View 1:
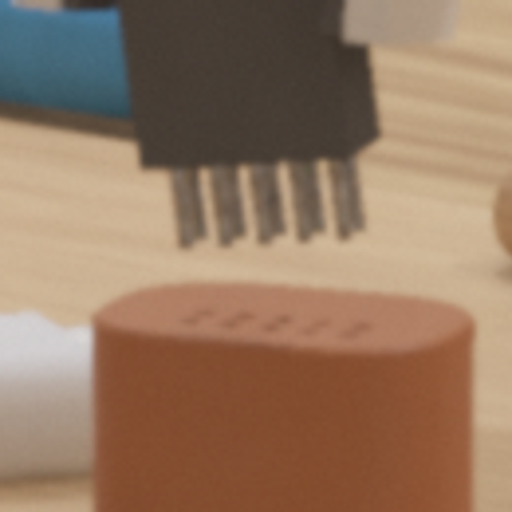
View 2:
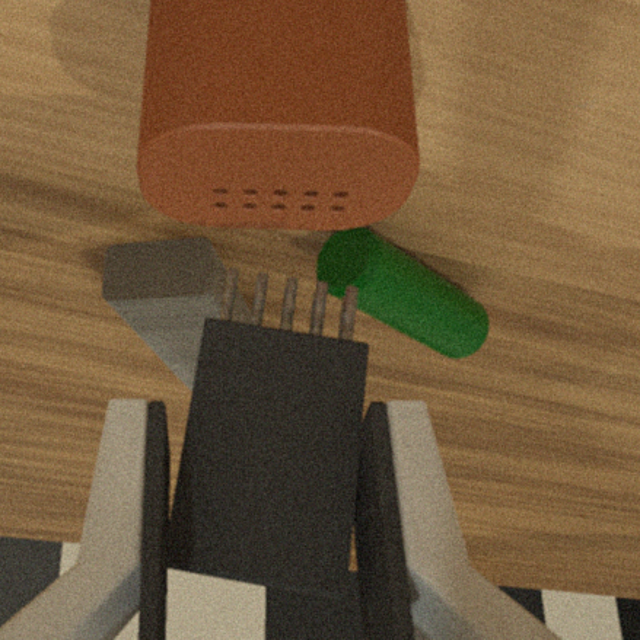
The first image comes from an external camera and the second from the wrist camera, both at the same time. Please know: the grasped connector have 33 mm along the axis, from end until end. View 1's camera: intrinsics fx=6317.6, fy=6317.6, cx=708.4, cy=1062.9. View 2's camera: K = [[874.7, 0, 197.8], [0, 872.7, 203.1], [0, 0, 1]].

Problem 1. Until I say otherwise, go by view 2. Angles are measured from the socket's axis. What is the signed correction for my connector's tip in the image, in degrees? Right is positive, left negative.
-8°
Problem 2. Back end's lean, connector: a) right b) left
b
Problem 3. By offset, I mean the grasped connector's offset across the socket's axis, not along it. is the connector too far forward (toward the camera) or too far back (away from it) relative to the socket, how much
too far back, 6 mm
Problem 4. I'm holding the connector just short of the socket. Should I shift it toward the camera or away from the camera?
I should shift it toward the camera.
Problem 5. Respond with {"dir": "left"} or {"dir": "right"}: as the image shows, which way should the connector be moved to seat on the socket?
{"dir": "left"}
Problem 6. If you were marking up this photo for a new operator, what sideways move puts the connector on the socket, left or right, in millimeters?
Left, 1 mm
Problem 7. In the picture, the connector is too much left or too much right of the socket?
Too much right
